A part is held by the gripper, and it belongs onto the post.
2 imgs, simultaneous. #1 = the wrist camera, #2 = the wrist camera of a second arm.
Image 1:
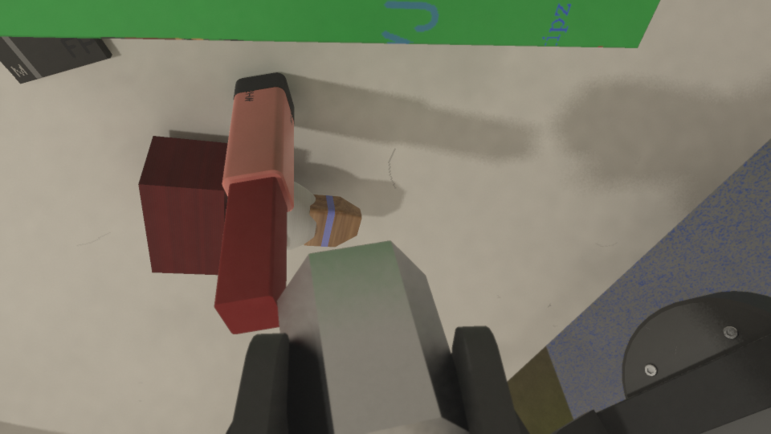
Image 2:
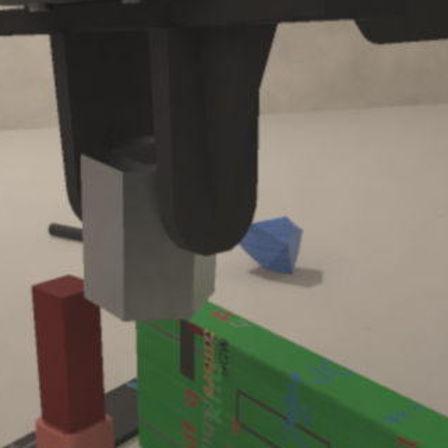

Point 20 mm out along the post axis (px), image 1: x=245, y=404
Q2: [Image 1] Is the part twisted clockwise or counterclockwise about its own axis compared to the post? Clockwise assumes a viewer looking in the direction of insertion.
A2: Clockwise
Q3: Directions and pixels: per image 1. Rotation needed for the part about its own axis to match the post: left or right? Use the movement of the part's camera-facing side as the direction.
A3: Left
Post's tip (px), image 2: x=65, y=285
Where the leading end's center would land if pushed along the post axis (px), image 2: x=150, y=301
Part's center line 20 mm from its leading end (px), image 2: x=151, y=215
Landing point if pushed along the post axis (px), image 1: x=352, y=280
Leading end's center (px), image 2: x=150, y=295
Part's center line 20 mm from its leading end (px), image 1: x=371, y=375
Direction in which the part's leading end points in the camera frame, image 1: [-0.21, -0.73, 0.65]
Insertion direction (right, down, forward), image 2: [0.00, 0.91, 0.41]
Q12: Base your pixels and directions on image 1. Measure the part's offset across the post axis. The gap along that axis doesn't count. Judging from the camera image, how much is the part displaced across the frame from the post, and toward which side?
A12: 21.6 mm toward the right
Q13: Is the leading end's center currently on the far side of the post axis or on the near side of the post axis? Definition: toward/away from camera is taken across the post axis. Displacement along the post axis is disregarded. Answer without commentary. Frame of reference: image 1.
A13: Near side
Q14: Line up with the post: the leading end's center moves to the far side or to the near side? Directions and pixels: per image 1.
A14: Far side
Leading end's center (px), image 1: x=352, y=286
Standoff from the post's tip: 1.5 mm
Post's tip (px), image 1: x=251, y=315
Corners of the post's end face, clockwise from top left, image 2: x=29, y=286, x=69, y=274, x=101, y=285, x=61, y=298
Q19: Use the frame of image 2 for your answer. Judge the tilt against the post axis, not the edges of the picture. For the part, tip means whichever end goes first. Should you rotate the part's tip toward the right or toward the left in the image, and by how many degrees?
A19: Toward the right, 2°
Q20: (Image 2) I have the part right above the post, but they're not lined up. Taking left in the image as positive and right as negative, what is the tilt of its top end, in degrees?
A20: -2°
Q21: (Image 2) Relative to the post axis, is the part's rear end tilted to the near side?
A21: Yes
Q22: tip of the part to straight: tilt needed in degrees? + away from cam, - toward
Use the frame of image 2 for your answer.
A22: -5°
